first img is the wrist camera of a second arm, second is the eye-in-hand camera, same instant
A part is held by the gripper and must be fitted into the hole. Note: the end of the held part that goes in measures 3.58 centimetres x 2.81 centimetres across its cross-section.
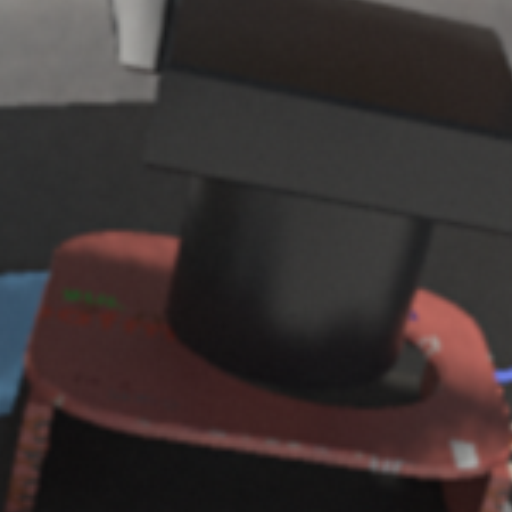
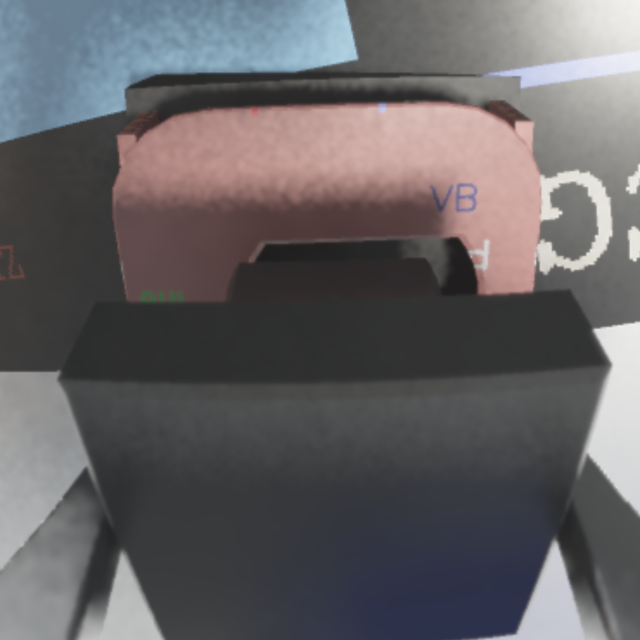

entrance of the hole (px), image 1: [315, 344]
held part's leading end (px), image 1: [284, 328]
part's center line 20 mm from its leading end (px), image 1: [313, 212]
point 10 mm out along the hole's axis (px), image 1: [330, 286]
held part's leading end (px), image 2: [333, 313]
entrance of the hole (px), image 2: [363, 309]
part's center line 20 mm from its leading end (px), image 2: [335, 395]
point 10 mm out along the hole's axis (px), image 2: [368, 342]
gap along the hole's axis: 1.6 mm
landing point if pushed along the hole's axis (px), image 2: [333, 308]
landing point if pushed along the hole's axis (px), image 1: [282, 337]

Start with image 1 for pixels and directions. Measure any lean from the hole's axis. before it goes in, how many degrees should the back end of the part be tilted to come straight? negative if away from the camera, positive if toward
-4.8°

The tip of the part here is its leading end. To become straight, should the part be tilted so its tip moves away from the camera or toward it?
It should be tilted so its tip moves toward the camera.

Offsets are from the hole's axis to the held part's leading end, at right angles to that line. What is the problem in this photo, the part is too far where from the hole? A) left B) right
A

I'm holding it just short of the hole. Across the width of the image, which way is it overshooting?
To the left.

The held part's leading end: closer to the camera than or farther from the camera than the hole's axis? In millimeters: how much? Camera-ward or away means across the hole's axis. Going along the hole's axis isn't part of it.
0.3 mm closer

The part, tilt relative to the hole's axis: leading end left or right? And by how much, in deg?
0.5 degrees right
